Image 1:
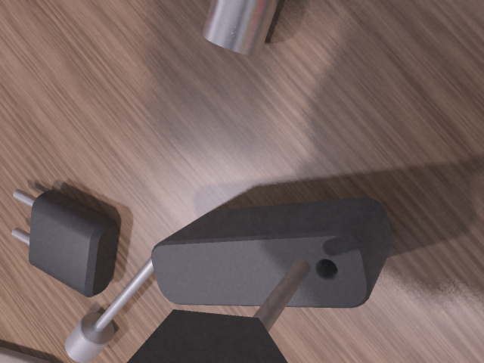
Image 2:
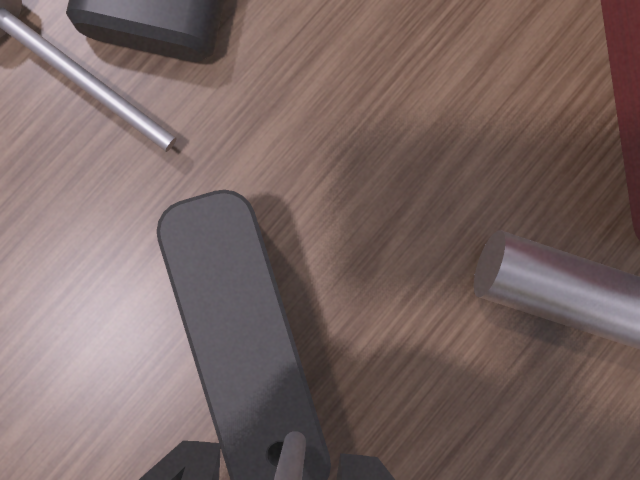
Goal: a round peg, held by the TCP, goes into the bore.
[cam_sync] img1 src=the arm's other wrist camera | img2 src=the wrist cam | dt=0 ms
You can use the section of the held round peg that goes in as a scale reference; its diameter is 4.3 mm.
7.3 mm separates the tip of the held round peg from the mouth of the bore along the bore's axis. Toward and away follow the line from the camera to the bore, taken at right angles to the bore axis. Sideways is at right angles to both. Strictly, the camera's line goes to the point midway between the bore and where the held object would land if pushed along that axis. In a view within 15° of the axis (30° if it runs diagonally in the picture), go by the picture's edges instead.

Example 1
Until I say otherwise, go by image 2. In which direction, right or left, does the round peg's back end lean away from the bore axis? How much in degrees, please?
Left, 5 degrees
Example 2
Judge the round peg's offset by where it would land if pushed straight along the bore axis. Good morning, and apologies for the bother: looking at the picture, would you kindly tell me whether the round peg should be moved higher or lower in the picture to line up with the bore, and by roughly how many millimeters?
Lower, by 4.3 mm
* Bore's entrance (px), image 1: [326, 269]
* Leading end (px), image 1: [301, 267]
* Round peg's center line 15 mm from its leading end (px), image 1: [277, 300]
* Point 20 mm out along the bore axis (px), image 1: [300, 307]
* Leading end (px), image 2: [295, 442]
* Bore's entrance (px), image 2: [279, 455]
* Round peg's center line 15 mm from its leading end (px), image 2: [290, 464]
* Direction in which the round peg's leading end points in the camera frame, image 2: [0.00, 0.06, 1.00]
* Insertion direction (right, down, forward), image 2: [-0.09, 0.05, 1.00]
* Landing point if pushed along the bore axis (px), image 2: [293, 433]
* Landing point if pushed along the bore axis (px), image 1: [311, 255]
